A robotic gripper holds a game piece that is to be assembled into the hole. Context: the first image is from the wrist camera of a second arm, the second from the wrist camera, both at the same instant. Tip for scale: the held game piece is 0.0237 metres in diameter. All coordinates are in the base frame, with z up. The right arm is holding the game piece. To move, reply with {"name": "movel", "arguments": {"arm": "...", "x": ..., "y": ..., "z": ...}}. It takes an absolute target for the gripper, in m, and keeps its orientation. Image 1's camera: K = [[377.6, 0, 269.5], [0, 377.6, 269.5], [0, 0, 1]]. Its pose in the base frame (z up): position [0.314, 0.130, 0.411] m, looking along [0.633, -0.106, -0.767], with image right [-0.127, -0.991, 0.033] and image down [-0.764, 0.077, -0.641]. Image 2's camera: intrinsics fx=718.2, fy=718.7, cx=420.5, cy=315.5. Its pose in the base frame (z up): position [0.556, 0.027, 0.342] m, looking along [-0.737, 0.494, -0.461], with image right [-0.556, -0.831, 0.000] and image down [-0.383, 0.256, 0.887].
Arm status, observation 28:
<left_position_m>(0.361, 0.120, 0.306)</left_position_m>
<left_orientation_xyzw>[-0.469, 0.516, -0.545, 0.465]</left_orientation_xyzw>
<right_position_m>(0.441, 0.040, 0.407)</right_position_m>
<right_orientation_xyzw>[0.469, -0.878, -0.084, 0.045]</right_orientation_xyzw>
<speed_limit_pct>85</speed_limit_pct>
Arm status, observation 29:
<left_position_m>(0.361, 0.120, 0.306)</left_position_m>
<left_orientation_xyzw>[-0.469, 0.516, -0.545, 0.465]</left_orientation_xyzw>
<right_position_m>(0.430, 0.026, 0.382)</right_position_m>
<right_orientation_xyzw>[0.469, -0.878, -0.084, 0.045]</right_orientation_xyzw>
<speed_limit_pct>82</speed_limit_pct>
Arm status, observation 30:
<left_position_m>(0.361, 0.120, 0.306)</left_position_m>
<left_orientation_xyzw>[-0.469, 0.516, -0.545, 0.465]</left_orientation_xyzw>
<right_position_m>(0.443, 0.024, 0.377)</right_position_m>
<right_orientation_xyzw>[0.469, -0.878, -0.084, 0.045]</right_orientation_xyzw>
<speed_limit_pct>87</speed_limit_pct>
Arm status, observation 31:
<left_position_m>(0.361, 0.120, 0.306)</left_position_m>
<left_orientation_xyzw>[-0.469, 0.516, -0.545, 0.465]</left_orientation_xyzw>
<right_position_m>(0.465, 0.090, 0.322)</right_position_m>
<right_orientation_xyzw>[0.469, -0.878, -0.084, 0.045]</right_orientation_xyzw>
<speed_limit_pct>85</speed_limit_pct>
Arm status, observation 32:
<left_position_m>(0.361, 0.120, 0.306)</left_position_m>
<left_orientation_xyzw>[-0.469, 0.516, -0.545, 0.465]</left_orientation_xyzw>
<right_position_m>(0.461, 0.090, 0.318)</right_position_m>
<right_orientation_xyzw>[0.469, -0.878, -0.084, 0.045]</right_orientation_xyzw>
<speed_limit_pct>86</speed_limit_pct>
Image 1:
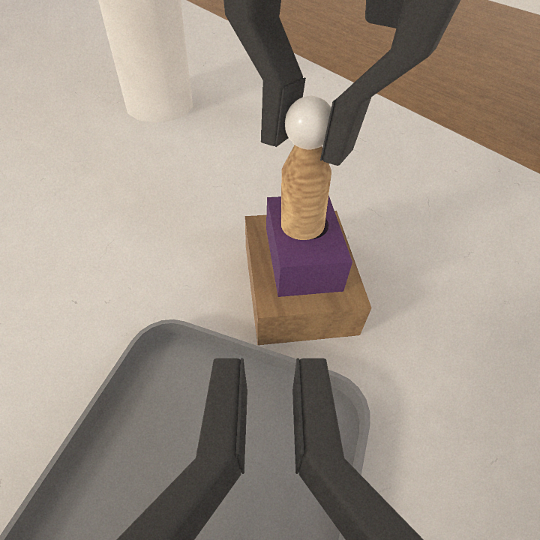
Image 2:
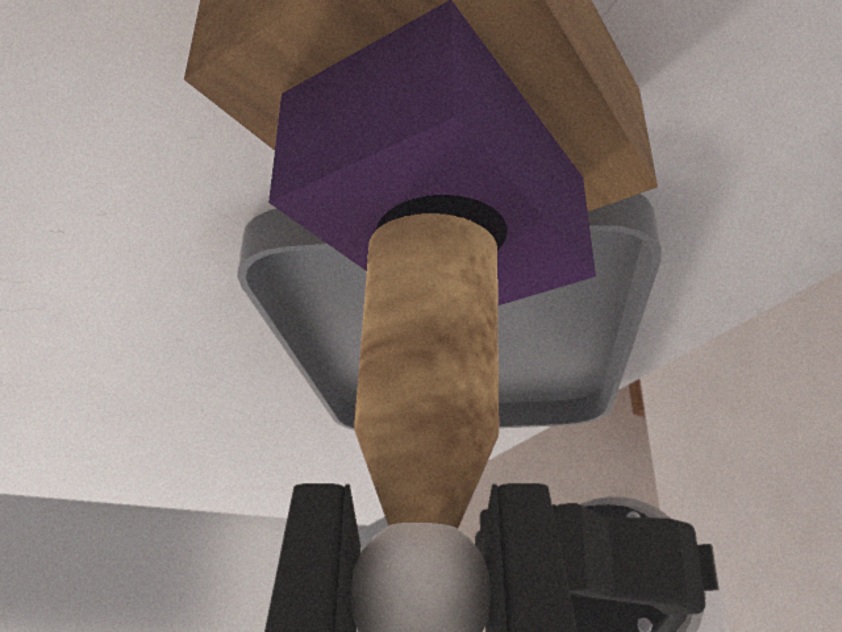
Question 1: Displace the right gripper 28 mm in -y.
{"name": "movel", "arguments": {"arm": "right", "x": 0.461, "y": 0.062, "z": 0.318}}
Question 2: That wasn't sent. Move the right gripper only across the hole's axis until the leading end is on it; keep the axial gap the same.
{"name": "movel", "arguments": {"arm": "right", "x": 0.463, "y": 0.087, "z": 0.318}}
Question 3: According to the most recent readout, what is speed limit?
86%
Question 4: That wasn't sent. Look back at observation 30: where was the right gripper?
(0.443, 0.024, 0.377)
